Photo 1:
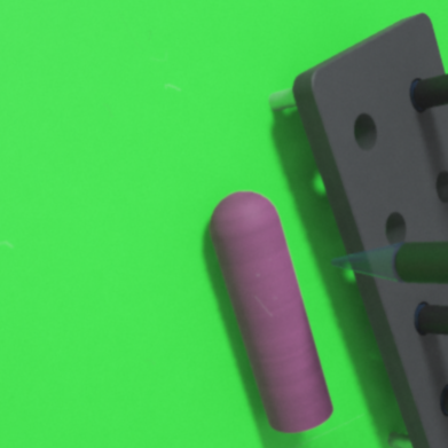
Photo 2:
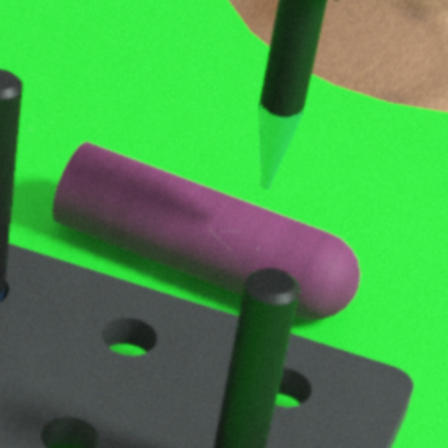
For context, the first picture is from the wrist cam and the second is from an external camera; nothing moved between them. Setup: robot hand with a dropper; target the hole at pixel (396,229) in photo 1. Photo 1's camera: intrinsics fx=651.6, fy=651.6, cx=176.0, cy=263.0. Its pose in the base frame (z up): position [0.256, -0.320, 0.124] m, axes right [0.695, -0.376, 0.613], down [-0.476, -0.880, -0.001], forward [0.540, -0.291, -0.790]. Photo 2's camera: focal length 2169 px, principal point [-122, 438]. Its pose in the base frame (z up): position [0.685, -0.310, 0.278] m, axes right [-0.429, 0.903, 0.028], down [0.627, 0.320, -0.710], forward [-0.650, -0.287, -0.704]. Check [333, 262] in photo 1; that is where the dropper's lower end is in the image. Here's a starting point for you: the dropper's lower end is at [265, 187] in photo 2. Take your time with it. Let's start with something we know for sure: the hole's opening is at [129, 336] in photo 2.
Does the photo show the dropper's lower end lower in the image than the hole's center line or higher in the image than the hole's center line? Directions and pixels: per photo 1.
Lower
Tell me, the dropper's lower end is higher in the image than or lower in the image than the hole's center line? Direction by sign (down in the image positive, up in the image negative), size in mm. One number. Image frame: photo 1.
7.8
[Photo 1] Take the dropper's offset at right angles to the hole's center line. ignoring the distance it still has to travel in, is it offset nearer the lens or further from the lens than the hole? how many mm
nearer the lens, 40.2 mm
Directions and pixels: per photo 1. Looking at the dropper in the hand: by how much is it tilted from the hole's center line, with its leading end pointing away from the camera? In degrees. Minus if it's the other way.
1
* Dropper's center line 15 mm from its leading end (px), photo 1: [390, 262]
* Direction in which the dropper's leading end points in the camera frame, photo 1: [-0.60, 0.00, 0.80]
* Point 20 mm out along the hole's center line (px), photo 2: [142, 250]
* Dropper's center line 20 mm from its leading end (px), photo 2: [283, 98]
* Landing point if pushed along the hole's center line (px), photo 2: [256, 229]
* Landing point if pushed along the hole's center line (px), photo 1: [299, 262]
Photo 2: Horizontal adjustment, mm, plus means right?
-19.7 mm
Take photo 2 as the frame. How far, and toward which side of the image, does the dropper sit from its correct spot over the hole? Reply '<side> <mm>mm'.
right 19.7mm
